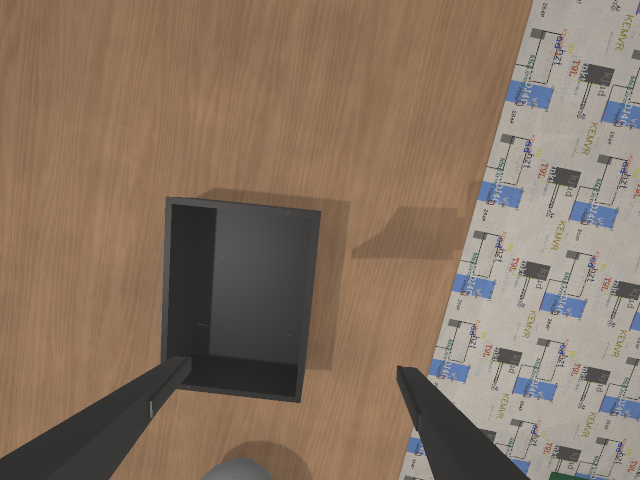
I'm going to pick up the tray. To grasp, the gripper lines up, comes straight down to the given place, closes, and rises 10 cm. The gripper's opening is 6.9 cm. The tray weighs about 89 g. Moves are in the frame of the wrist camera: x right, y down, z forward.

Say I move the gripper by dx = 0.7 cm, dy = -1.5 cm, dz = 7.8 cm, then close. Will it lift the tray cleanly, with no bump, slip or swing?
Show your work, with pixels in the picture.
Open fingertips: [259, 283] and [373, 288]
Their height above the table: 4.5 cm
Way in: clear.
Between the pads: nothing. They close 0.6 cm short of it.
Answer: No
